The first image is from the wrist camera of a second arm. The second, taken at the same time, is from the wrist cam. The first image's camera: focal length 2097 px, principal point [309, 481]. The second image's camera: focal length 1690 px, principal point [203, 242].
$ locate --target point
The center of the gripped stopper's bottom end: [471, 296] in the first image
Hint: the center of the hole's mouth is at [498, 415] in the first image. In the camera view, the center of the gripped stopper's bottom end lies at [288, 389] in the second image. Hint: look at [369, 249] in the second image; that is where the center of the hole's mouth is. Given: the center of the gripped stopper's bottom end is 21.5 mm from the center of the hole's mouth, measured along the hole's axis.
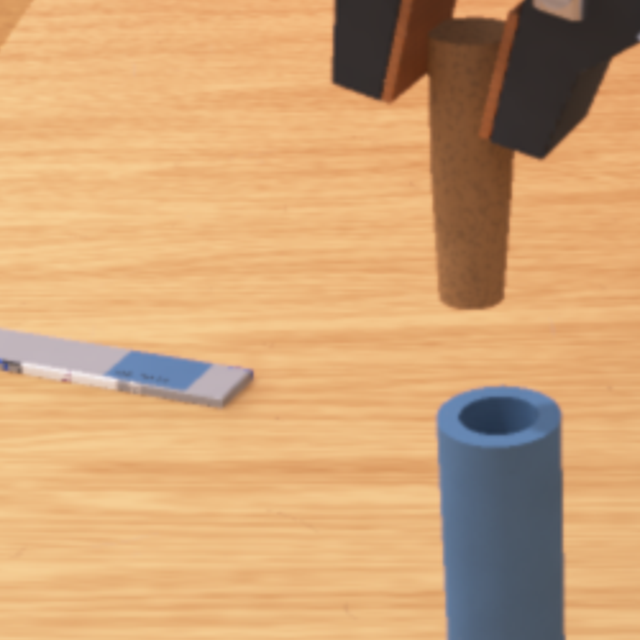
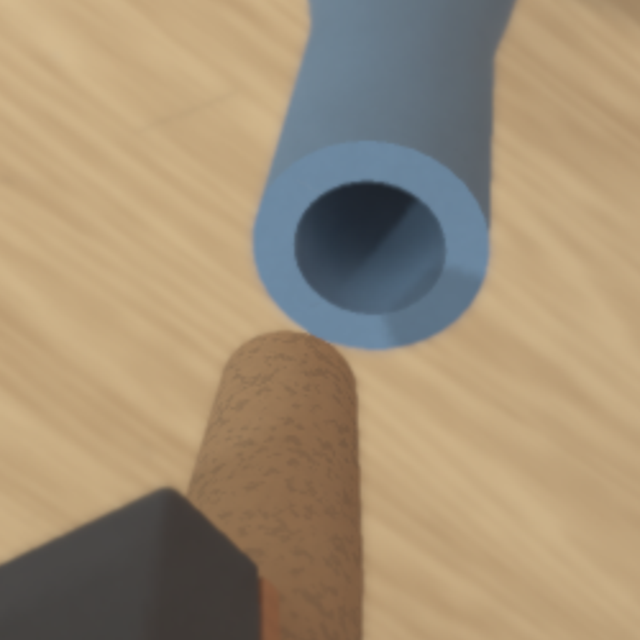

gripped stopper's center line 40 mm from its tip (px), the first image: [472, 32]
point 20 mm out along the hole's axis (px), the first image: [494, 298]
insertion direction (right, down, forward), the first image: [0.07, 0.86, 0.51]
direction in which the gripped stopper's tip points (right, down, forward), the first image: [0.03, 0.87, 0.49]
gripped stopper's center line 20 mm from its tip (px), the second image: [264, 573]
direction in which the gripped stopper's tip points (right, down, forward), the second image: [0.11, -0.48, 0.87]
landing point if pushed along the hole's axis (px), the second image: [319, 244]
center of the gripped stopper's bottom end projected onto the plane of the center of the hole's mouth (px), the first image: [476, 423]
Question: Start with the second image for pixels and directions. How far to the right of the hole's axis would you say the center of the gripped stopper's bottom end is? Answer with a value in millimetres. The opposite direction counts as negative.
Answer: -4.0
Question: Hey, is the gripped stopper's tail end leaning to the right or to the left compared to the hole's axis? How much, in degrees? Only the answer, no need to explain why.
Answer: right, 3 degrees
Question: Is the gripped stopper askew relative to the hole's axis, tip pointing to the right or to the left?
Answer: left
